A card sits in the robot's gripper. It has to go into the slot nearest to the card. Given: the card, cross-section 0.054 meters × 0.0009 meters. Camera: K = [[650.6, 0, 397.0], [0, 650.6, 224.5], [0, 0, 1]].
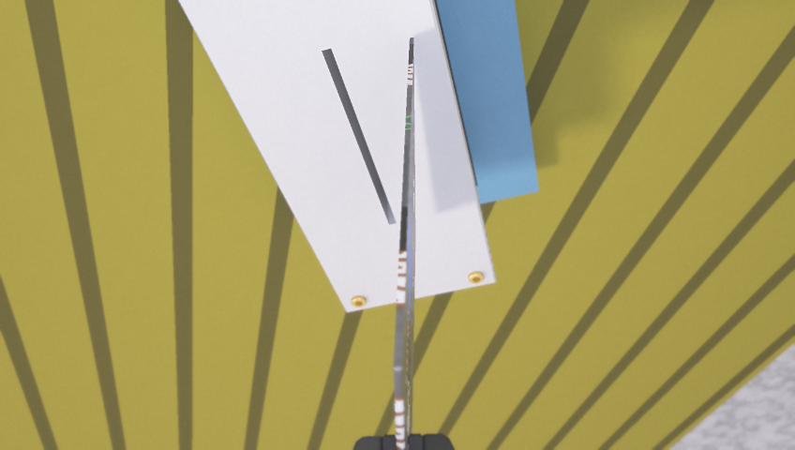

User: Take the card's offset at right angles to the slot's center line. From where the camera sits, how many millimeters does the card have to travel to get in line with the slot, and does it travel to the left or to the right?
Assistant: 11.4 mm, to the left
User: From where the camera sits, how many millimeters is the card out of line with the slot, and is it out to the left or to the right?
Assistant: 11.4 mm, to the right
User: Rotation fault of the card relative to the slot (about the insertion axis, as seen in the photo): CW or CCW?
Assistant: CW
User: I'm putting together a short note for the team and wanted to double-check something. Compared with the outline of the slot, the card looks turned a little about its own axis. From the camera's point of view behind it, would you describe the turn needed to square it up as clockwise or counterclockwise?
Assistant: Counterclockwise
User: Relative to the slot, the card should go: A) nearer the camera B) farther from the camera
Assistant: B
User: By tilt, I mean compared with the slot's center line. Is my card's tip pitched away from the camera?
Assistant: Yes.
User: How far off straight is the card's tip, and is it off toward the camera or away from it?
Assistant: 9°, away from the camera
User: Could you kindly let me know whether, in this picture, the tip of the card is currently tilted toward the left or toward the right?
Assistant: The tip is tilted toward the right.
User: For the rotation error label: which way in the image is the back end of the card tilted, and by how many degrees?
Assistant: Left, 5°
